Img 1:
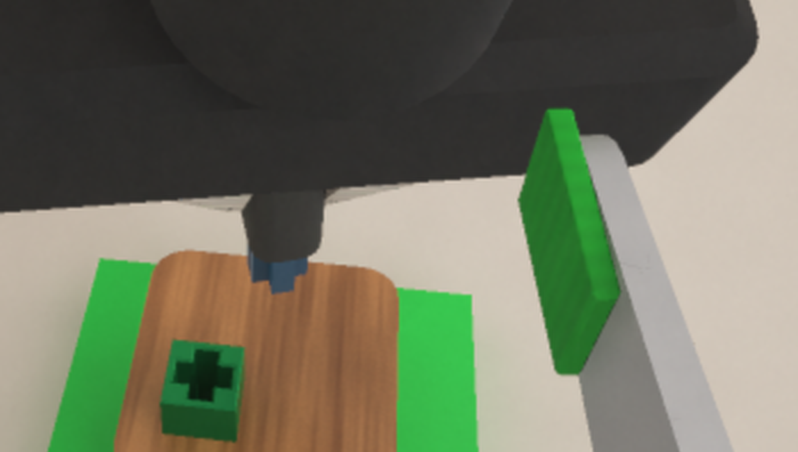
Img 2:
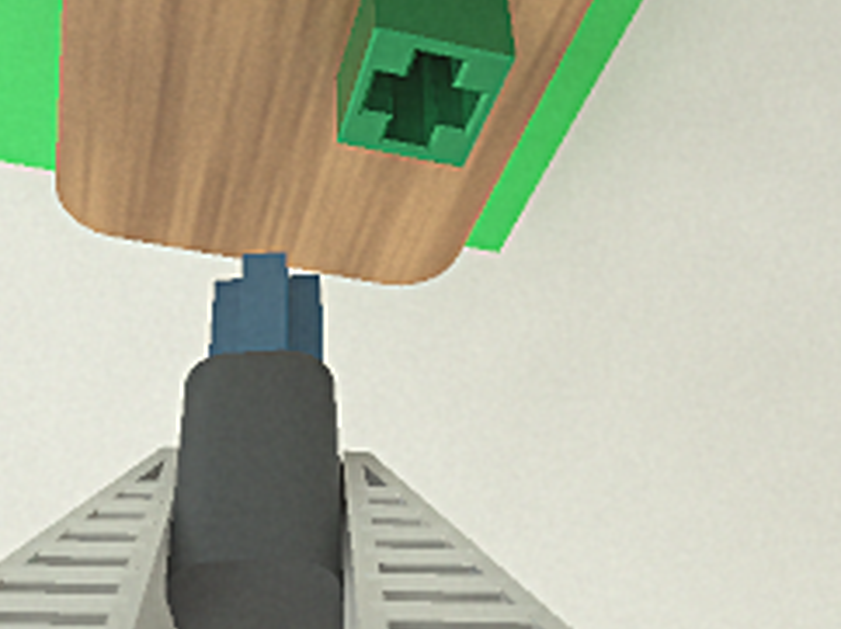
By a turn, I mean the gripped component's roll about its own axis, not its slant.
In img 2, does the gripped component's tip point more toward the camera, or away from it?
away
